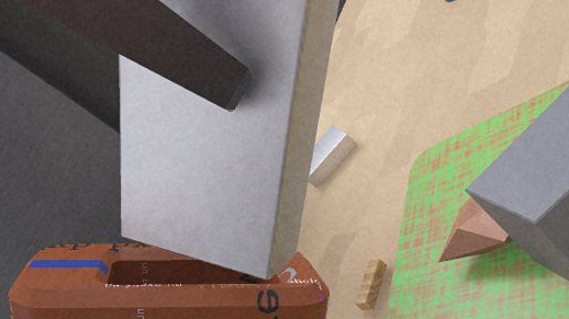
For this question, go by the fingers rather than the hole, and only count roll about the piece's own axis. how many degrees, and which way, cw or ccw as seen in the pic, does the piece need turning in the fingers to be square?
29° ccw
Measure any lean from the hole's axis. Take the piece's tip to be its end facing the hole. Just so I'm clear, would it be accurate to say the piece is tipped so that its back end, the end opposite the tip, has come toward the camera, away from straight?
Yes
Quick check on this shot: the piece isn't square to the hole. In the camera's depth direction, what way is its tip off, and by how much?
Away from the camera, 4°
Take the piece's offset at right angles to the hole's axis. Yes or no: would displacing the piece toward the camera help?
No
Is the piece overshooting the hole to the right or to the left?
right
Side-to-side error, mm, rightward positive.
2.4 mm
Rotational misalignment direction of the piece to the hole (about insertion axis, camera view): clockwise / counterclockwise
clockwise
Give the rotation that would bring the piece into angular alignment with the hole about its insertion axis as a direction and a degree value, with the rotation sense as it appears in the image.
anticlockwise 34 deg
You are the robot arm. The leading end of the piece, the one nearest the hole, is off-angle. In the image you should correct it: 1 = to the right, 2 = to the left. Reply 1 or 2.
1
